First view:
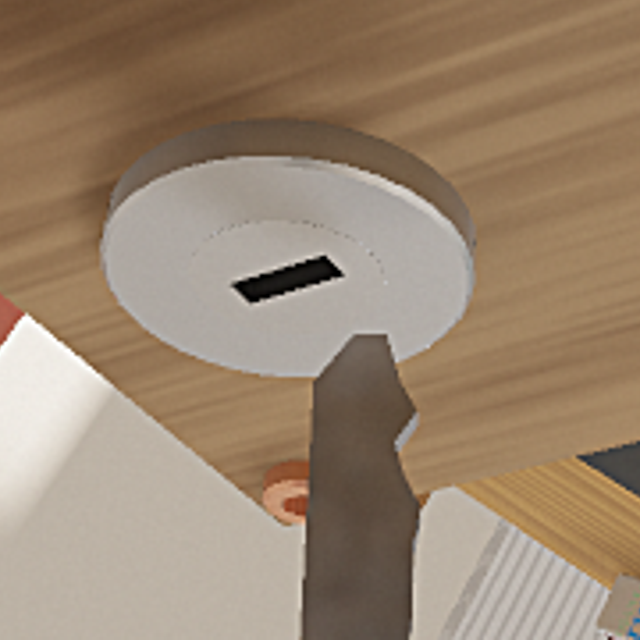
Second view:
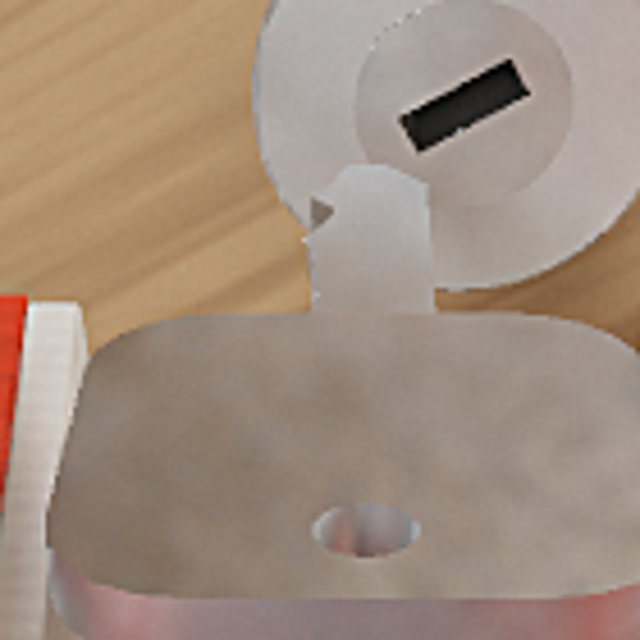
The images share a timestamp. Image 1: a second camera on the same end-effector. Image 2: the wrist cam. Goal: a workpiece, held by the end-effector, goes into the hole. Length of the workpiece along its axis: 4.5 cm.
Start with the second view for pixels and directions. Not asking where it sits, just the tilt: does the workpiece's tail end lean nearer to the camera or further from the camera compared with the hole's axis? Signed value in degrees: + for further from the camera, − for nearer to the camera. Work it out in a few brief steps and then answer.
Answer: If it were straight, the workpiece would be seen about 24° from end-on
It's seen about 21° from end-on
Its tail end leans 24 - 21 = 3° nearer to the camera, so its leading end points further from the camera
Answer: -3
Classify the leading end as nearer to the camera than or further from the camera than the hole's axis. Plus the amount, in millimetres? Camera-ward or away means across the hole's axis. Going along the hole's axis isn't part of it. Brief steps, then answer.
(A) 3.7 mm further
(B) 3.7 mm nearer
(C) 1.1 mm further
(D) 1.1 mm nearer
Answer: The second view: leading end at (365,180), hole at (463,106)
The first view: leading end at (370,341), hole at (286,279)
Let g be the gap along the axis, d the offset away from the second view's camera, and s the offset to the right in the second view
s ≈ -6.0 mm
In the second view it looks 2.8 mm out along the axis: 0.39 g + 0.92 d + 0.06 s = 2.8
In the first view it looks 3.1 mm out along the axis: 0.84 g - 0.53 d + 0.15 s = 3.1
Solving: g = 5.5 mm, d = 1.1 mm
Answer: C
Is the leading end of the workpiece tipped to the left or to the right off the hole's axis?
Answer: right
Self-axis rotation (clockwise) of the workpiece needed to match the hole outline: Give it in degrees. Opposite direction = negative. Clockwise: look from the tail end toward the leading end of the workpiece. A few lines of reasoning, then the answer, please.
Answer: Across its leading end, its midline runs from (347,180) to (383,180)
Matched to the hole, that would run from (350,188) to (381,171)
So it's rolled about 29° clockwise
Answer: -29
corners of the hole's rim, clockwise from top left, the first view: (228,283), (324,254), (345,275), (250,303)
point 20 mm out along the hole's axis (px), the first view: (248,601)
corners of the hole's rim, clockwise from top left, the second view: (397,118), (510,57), (530,94), (418,153)
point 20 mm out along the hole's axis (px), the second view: (495,266)
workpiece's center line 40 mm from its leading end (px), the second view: (365,559)
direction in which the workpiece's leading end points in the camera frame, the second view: [0.00, -0.52, 0.86]
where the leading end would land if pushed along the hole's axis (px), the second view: (362,140)
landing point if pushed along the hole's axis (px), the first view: (376,263)
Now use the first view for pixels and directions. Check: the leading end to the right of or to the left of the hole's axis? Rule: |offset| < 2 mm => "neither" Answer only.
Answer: right
